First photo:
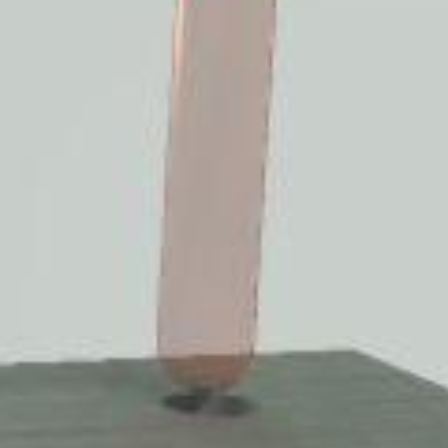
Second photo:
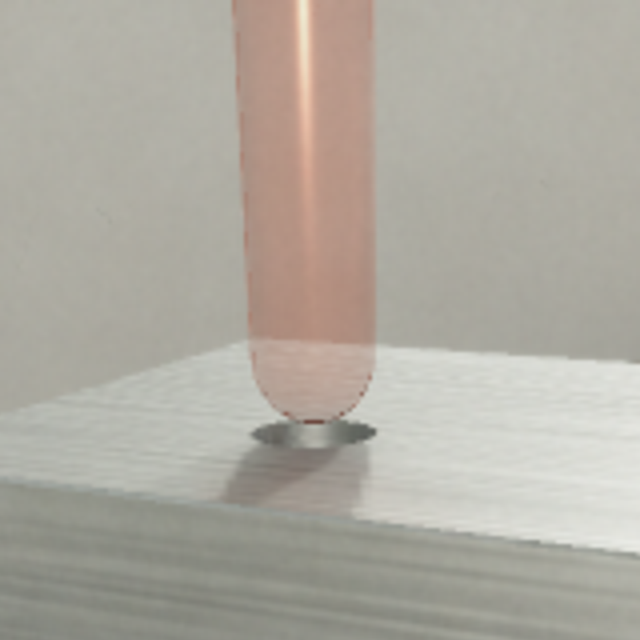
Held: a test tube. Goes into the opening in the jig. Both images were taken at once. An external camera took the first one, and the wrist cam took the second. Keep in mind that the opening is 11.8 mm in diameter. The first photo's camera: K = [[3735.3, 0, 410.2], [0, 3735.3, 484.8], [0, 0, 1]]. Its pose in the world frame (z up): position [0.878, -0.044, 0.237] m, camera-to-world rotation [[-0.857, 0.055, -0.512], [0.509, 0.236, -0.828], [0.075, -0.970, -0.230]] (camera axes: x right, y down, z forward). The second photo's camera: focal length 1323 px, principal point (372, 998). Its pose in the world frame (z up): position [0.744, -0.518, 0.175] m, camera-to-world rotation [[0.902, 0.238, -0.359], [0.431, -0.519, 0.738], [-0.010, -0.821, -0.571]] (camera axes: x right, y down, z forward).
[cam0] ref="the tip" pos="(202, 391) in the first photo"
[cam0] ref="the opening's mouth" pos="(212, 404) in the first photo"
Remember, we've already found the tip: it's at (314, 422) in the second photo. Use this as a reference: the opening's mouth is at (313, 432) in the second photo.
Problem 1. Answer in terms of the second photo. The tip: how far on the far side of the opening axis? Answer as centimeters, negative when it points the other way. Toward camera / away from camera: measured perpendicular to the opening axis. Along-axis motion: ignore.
-0.1
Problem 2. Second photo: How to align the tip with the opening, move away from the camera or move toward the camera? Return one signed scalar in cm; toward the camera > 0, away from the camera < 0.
-0.1
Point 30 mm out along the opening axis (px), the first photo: (229, 138)
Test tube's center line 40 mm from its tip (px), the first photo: (224, 35)
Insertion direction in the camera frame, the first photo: [-0.08, 0.97, 0.23]
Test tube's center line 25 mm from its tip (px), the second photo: (305, 88)
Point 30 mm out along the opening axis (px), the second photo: (300, 30)
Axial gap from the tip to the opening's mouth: 0.1 cm
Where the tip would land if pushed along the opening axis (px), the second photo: (314, 436)
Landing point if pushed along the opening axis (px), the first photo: (201, 402)
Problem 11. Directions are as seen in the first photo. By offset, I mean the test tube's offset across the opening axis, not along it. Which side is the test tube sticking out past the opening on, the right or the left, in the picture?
left
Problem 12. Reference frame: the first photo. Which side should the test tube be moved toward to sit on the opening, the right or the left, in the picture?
right
